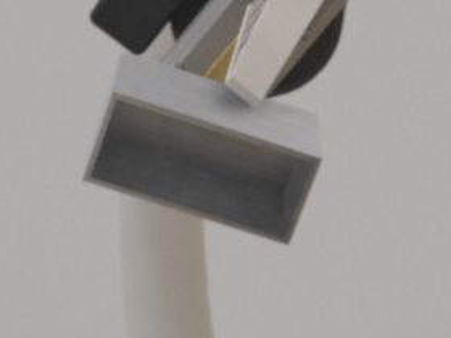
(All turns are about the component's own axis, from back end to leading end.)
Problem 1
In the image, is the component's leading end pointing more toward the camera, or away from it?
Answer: Toward
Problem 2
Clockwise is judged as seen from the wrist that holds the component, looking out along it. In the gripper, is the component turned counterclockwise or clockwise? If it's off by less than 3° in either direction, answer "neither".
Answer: Clockwise
